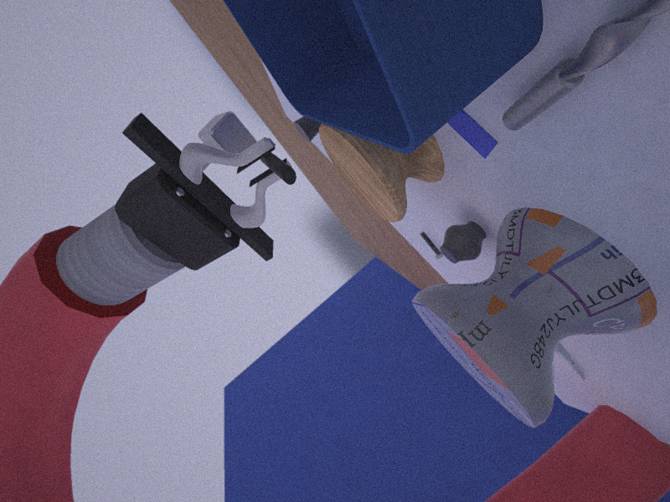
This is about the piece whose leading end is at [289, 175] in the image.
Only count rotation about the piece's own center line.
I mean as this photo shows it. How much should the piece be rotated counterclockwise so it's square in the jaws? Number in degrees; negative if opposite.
16
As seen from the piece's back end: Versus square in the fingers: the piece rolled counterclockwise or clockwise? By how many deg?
16° counterclockwise
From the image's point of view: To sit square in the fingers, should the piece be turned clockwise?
no
